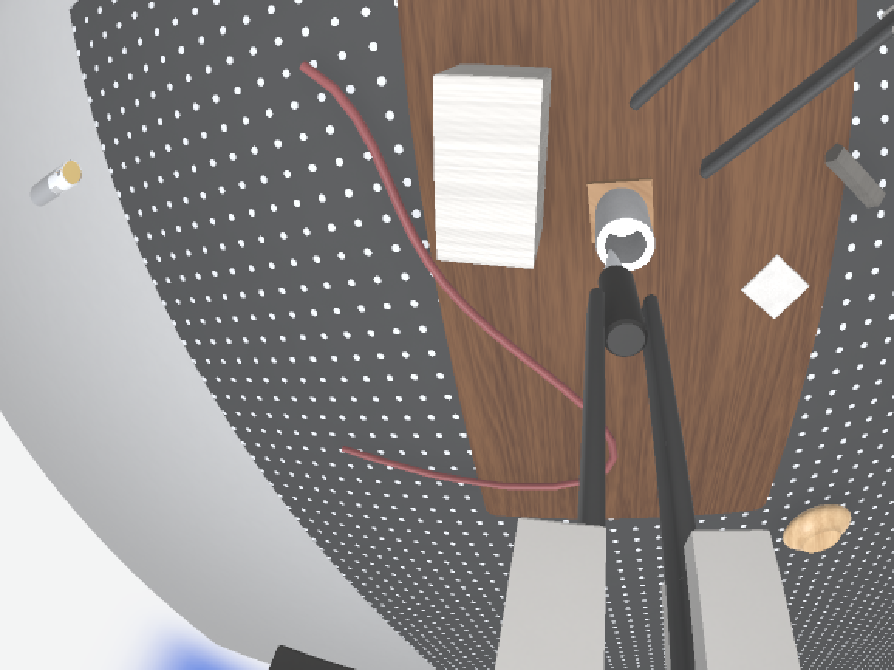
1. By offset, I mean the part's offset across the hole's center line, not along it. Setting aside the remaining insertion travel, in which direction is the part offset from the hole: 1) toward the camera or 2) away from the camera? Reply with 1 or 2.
2
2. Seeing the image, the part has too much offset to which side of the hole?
The left
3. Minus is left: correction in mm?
6 mm
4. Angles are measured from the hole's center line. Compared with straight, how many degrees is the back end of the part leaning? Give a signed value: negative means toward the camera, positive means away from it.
-5°
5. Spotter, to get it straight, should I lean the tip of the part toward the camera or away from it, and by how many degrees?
Toward the camera, 5°
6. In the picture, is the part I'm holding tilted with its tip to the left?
Yes
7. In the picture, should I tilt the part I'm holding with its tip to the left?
No
